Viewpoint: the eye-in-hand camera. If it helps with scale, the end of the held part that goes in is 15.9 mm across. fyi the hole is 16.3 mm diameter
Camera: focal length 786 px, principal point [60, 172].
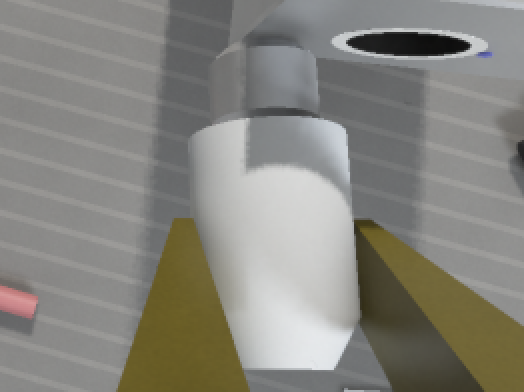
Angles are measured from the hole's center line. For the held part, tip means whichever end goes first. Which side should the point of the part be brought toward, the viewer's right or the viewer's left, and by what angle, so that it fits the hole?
The viewer's right, 9.4°
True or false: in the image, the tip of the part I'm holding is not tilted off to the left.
False
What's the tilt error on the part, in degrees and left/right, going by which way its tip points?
9.4° left
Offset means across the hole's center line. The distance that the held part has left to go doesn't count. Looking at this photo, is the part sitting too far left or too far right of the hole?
It's sitting too far left.
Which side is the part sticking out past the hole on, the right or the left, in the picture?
left
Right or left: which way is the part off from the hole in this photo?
It's off to the left.
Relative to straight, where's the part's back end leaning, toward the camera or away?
It's leaning toward the camera.
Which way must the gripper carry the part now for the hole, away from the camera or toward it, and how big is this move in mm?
Toward the camera, 3.0 mm.
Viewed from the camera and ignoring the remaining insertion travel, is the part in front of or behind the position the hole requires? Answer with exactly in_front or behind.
behind
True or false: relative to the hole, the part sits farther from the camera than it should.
True
